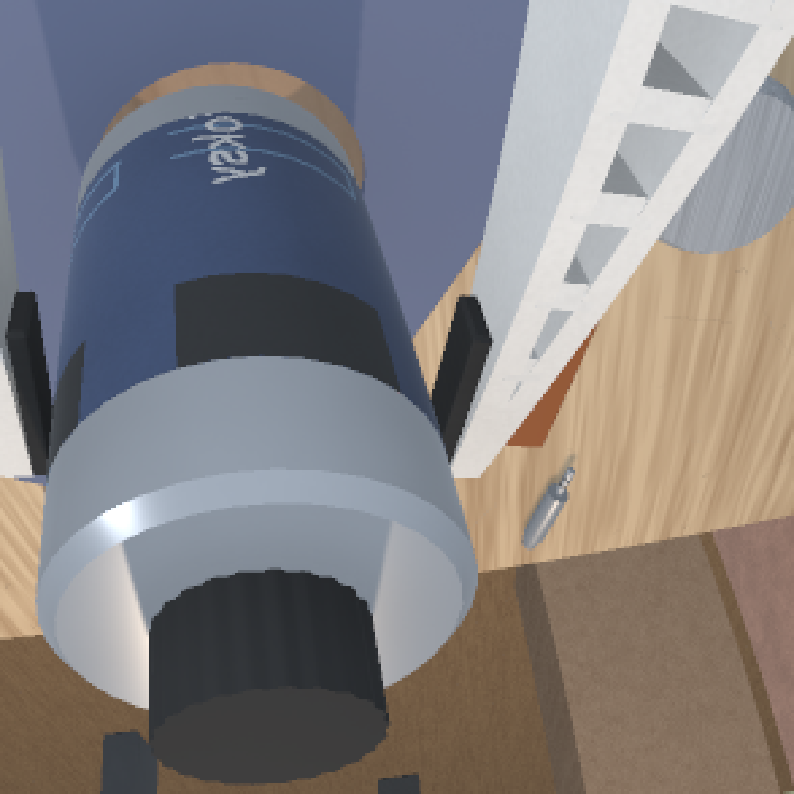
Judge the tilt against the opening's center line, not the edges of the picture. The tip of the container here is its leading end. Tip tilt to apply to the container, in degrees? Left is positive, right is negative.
-2°
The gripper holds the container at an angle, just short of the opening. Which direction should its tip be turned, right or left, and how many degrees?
Right, 2 degrees
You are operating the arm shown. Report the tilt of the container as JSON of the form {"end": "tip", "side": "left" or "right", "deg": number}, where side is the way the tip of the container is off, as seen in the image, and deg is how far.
{"end": "tip", "side": "left", "deg": 2}
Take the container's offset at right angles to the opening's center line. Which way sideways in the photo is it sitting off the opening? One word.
left
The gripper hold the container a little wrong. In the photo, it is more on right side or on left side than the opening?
Left side
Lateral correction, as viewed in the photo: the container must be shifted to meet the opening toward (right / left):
Right
